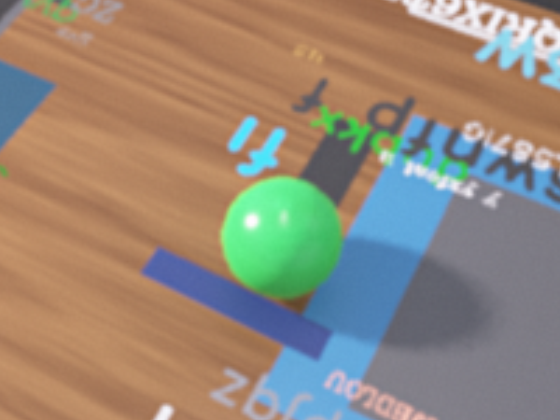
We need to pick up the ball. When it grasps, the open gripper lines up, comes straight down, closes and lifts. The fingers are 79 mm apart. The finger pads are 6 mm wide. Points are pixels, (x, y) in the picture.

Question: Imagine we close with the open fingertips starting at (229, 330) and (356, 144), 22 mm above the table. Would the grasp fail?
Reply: No
